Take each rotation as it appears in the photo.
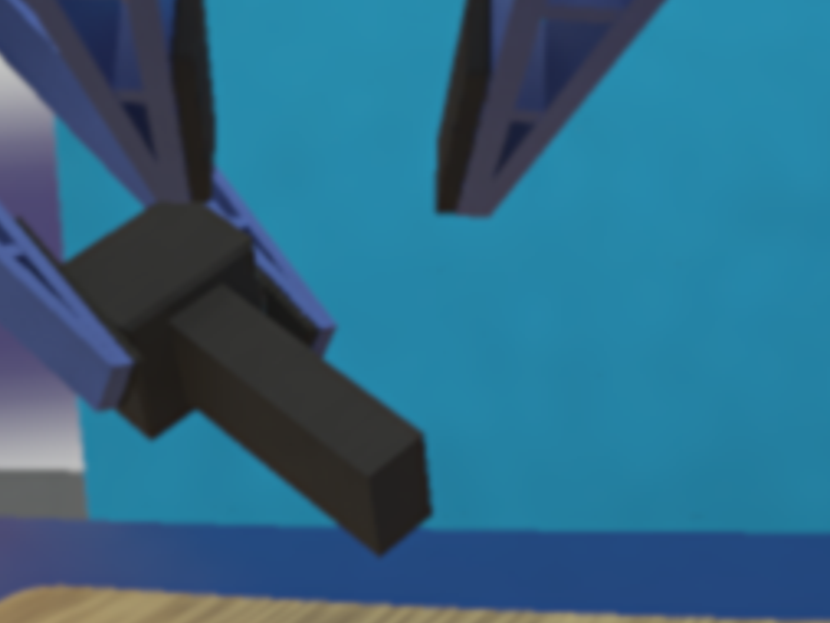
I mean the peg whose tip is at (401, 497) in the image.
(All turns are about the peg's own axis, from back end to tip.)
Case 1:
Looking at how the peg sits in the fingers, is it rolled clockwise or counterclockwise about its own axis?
counterclockwise
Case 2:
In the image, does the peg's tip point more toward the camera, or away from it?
toward
